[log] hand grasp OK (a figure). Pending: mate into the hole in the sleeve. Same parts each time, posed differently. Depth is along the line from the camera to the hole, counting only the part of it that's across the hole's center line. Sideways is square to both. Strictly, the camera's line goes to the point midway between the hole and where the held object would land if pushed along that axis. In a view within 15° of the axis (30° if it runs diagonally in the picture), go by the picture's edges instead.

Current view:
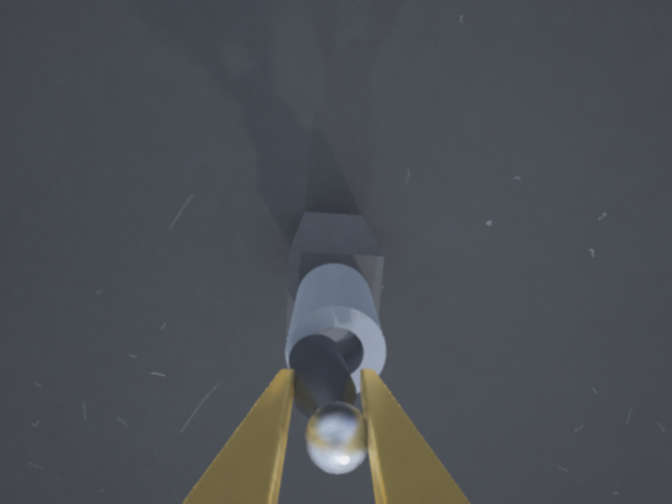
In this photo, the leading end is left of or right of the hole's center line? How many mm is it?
Left, 5.4 mm
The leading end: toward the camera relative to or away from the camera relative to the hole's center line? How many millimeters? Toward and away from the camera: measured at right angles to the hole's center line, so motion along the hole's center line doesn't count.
Toward, 0.2 mm
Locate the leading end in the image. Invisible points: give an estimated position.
(314, 357)
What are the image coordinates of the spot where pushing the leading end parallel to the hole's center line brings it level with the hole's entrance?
(314, 352)

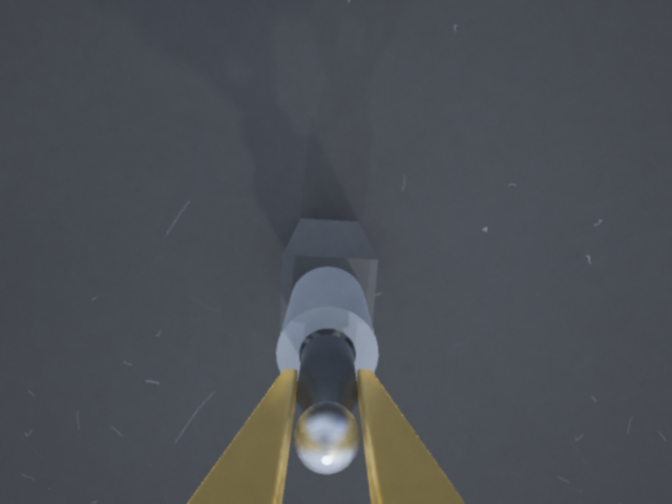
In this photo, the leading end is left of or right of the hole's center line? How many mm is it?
0.0 mm
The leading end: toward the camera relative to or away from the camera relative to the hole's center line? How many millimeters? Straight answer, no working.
0.0 mm
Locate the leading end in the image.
(327, 358)
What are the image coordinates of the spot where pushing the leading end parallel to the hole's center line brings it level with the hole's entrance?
(327, 355)

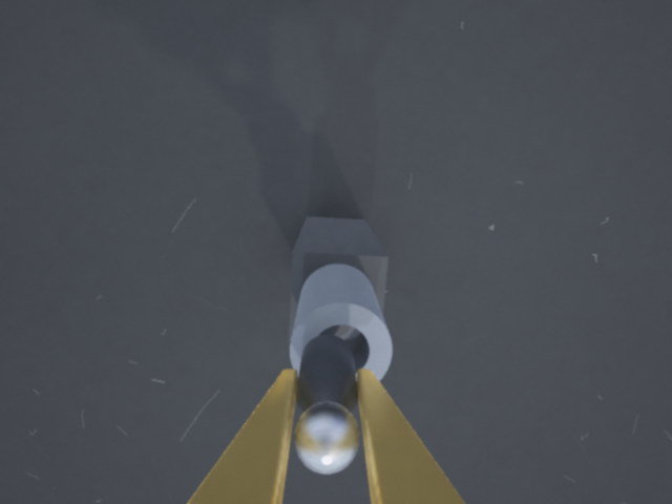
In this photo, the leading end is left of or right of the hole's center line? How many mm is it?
Left, 3.5 mm
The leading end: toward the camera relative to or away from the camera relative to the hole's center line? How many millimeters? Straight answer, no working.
Away, 1.1 mm
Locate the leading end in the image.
(327, 358)
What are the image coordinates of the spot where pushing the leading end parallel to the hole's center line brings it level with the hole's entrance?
(327, 355)

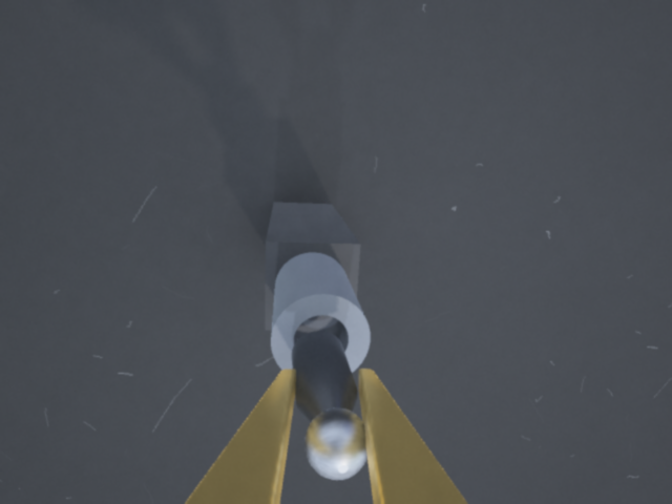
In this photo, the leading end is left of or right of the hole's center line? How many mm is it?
Left, 1.5 mm
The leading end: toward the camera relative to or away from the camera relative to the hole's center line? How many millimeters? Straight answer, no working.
Away, 0.8 mm
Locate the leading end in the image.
(317, 353)
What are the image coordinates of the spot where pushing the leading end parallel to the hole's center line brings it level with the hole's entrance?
(316, 344)

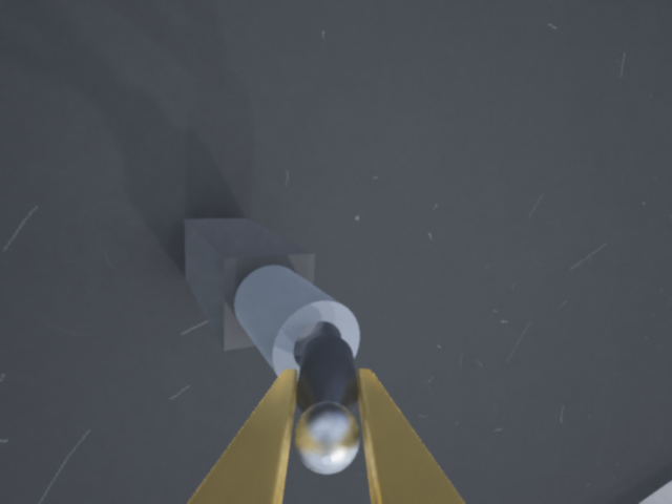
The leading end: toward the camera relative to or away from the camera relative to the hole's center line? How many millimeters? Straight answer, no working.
Toward, 1.6 mm
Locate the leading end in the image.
(327, 358)
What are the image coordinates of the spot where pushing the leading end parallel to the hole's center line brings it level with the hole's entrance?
(313, 344)

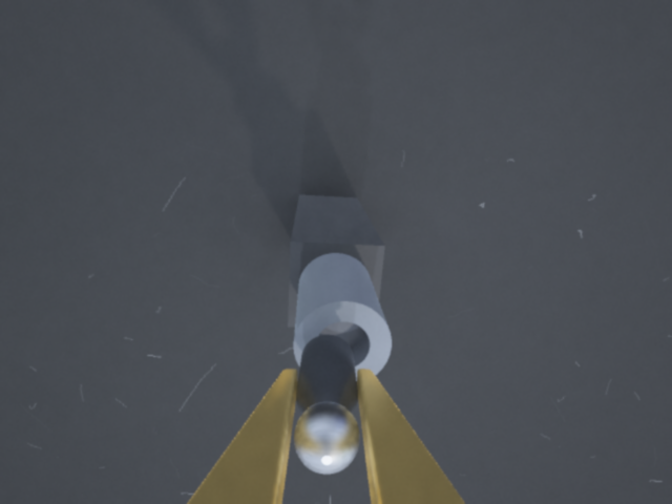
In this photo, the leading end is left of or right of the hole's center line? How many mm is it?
Left, 4.3 mm
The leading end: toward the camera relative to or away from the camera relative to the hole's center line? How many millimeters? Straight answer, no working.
Toward, 0.4 mm
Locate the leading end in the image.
(327, 358)
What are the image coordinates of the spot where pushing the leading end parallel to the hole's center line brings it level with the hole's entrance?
(326, 346)

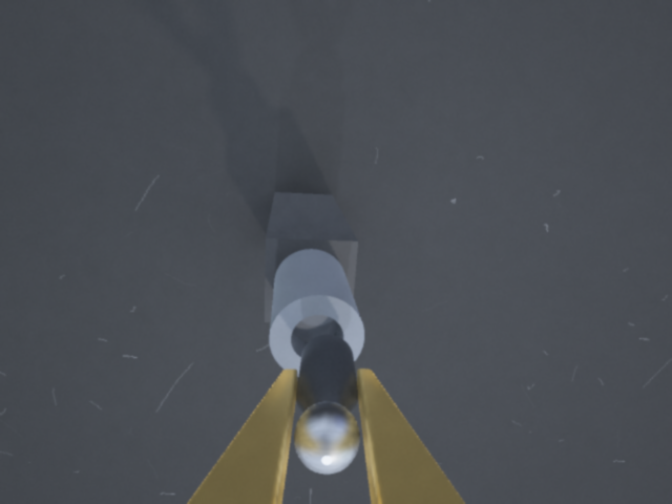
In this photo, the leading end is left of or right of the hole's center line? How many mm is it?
Right, 1.9 mm
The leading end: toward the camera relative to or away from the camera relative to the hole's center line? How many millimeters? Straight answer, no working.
Away, 0.3 mm
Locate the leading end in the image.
(327, 358)
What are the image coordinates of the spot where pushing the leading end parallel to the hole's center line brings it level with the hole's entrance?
(324, 338)

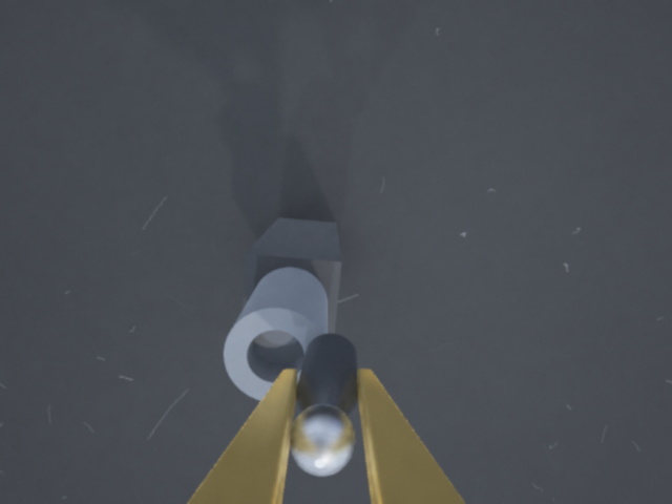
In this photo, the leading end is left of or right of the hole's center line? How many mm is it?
Right, 14.0 mm
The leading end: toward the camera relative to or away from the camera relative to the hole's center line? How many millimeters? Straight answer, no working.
Toward, 2.2 mm
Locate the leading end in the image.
(331, 356)
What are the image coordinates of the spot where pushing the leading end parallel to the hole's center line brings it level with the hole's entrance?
(331, 355)
